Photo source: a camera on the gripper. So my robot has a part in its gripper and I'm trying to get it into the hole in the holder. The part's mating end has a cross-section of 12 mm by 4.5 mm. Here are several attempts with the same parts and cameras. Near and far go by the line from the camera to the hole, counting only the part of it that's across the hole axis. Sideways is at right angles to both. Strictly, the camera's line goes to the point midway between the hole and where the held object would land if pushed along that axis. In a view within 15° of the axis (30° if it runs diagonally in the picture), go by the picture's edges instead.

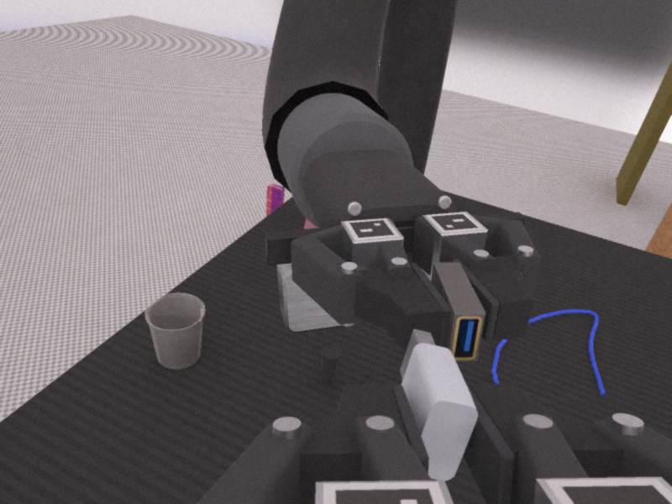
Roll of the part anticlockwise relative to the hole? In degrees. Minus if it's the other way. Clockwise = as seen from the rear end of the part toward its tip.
-13
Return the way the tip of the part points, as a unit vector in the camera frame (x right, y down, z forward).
[-0.01, -0.31, 0.95]

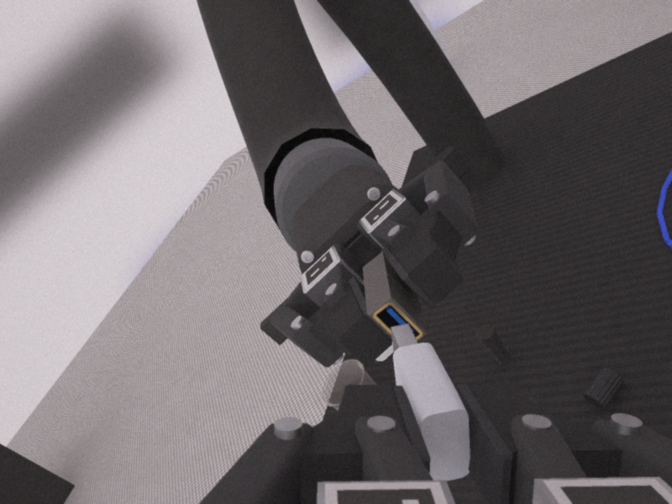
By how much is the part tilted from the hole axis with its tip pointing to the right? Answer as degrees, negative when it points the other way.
-8
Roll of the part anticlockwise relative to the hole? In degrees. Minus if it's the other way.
-35
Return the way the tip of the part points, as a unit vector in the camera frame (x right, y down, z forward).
[-0.13, -0.40, 0.91]

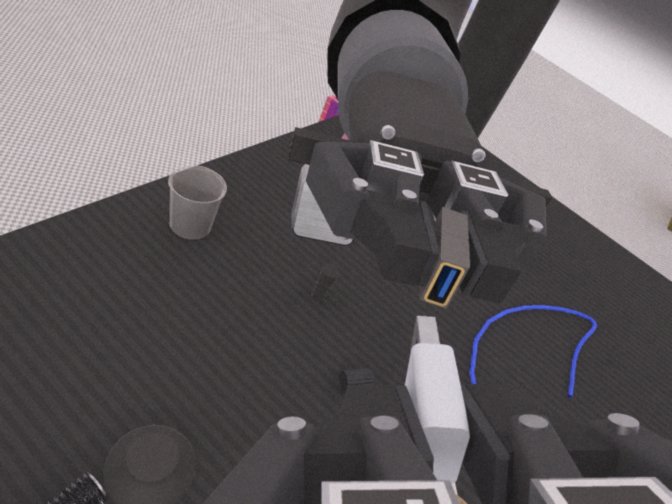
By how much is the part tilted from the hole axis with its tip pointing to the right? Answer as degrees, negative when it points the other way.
-8
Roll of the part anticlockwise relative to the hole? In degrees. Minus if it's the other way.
13
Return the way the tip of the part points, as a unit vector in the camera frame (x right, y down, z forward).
[0.05, -0.54, 0.84]
